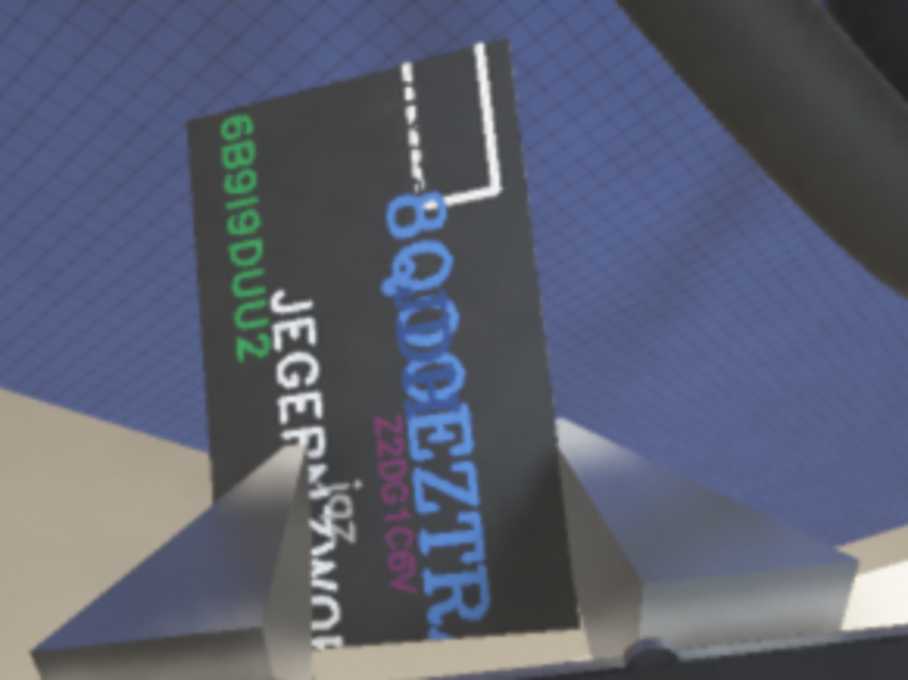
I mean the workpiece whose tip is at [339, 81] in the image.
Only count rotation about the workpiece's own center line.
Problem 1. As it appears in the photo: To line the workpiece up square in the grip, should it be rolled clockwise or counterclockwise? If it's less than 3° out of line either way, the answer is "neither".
clockwise
